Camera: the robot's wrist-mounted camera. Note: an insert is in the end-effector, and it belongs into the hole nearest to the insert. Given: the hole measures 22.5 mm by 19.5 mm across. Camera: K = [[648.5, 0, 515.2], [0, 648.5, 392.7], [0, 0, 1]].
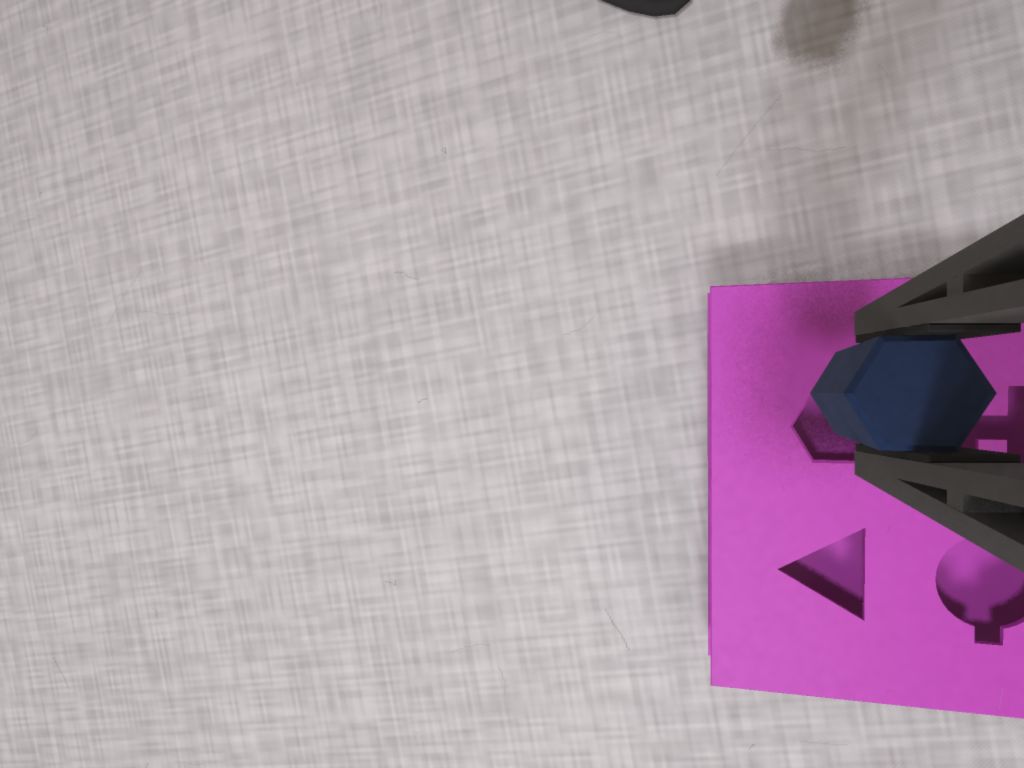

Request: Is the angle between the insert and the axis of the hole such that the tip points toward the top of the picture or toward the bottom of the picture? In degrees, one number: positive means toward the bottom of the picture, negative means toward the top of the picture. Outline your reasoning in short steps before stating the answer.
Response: Tip at (861, 393)
30 mm back along its center line: (893, 393)
If it were straight, that would be at (903, 401)
The difference has a component of 8.2 px toward the top of the picture
At about 5.34 px/mm, that's 8.2 / 5.34 = 1.5 mm
Its back end leans asin(1.5 / 30) = 3° that way, so its tip points toward the bottom of the picture
Final answer: +3
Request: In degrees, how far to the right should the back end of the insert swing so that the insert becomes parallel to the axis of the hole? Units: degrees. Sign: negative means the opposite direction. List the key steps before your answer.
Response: Tip at (861, 393)
30 mm back along its center line: (893, 393)
If it were straight, that would be at (903, 401)
The difference has a component of 10.1 px to the left
At about 5.96 px/mm, that's 10.1 / 5.96 = 1.7 mm
Its back end leans asin(1.7 / 30) = 3° that way, so its tip points to the right
Final answer: +3
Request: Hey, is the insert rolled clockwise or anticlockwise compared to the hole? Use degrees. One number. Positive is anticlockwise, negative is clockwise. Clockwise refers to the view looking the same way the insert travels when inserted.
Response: 0
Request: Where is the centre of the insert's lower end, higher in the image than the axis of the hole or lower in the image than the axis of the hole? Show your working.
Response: Tip at (861, 393), hole at (836, 426)
Gap along the axis ≈ 32.6 mm
Pushed straight in, it lands at (830, 387)
Its miss has a component of 39.1 px toward the top of the picture
Scale that way ≈ 3.56 px/mm
Offset = 39.1 / 3.56 = 11.0 mm
Final answer: higher
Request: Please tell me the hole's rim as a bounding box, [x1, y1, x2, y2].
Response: [795, 391, 877, 461]
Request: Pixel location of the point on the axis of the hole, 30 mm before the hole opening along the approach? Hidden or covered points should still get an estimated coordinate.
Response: (865, 439)
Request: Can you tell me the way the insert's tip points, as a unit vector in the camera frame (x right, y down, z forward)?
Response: [0.31, 0.00, 0.95]
